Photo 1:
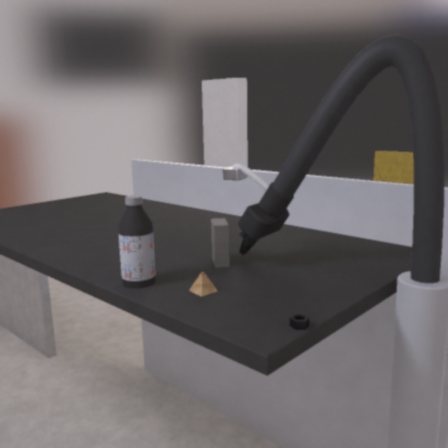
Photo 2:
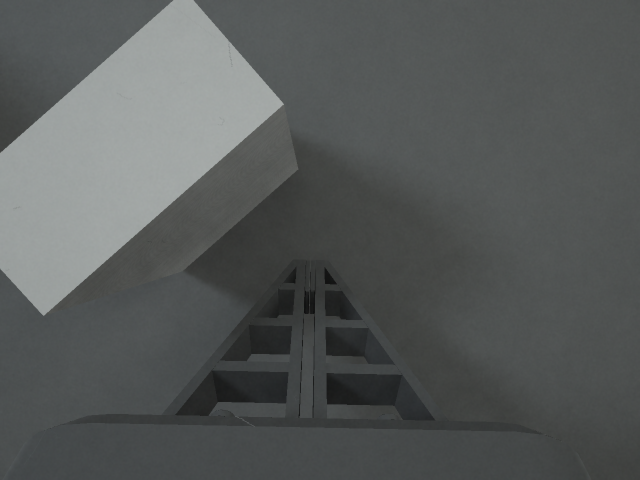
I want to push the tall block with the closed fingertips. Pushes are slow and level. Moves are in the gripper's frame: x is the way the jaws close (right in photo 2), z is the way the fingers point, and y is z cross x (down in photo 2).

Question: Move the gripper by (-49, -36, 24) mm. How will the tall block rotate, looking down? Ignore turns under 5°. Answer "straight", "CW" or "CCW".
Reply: CCW

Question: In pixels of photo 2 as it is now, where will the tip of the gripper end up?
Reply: (182, 153)

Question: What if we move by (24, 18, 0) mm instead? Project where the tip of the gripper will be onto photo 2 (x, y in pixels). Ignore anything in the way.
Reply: (368, 307)
